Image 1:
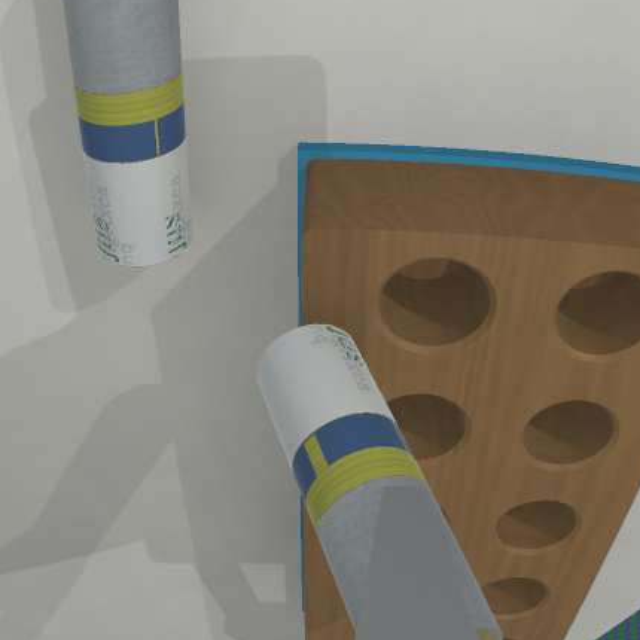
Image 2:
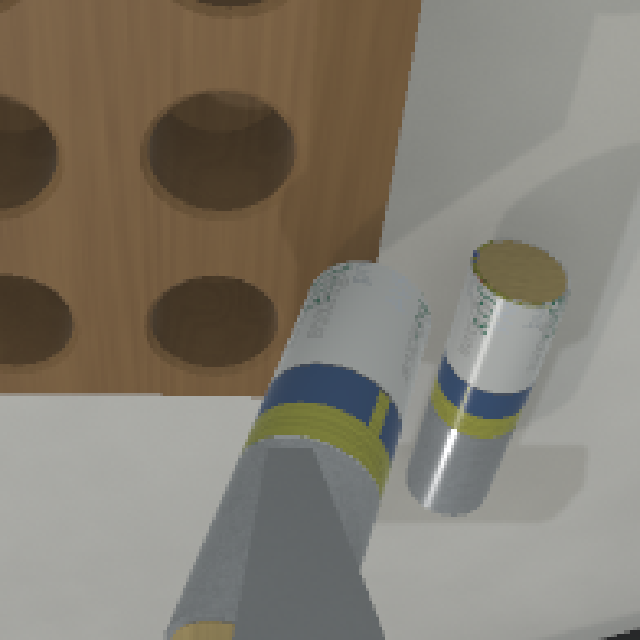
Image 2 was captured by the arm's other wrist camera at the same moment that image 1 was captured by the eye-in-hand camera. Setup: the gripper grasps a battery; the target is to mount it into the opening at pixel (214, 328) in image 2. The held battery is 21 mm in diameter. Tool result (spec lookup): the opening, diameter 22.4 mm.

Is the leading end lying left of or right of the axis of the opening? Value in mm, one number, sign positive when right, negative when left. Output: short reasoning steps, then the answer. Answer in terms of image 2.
Leading end at (369, 310), opening at (214, 328)
Gap along the axis ≈ 5.8 mm
Pushed straight in, it lands at (365, 287)
Its miss has a component of 153.9 px right
Scale that way ≈ 5.78 px/mm
Offset = 153.9 / 5.78 = 26.6 mm
So: 26.6

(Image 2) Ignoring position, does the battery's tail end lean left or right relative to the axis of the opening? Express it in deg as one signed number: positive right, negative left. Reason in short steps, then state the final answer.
Leading end at (369, 310)
30 mm back along its center line: (325, 437)
If it were straight, that would be at (390, 448)
The difference has a component of 64.2 px left
At about 6.78 px/mm, that's 64.2 / 6.78 = 9.5 mm
Its tail end leans asin(9.5 / 30) = 18° that way, so its leading end points right
So: -18

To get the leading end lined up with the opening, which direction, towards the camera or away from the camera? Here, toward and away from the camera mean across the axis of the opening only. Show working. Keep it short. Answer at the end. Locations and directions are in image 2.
Image 2: leading end at (369, 310), opening at (214, 328)
Image 1: leading end at (306, 363), opening at (435, 308)
Let g be the gap along the axis, d the offset away from image 2's camera, and s the offset to the right in image 2
s ≈ 26.6 mm
In image 2 it looks -3.1 mm out along the axis: 0.69 g + 0.72 d - 0.08 s = -3.1
In image 1 it looks 7.5 mm out along the axis: 0.62 g - 0.78 d - 0.06 s = 7.5
Solving: g = 5.9 mm, d = -7.0 mm
So: away

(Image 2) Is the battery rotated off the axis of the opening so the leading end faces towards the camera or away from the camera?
away

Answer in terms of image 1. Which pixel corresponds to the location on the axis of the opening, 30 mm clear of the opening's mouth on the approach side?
(449, 415)

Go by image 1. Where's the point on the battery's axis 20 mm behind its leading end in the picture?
(338, 433)

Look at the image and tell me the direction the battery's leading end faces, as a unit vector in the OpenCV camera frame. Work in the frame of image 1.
[-0.32, -0.77, 0.55]

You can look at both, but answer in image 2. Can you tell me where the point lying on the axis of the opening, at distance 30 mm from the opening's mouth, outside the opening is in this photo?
(215, 460)

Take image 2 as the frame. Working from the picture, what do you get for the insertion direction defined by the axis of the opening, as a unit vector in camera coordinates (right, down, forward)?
[0.00, -0.80, 0.60]

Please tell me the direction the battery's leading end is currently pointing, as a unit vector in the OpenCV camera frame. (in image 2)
[0.32, -0.75, 0.58]

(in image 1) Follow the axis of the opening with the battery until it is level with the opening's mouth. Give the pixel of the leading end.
(307, 344)
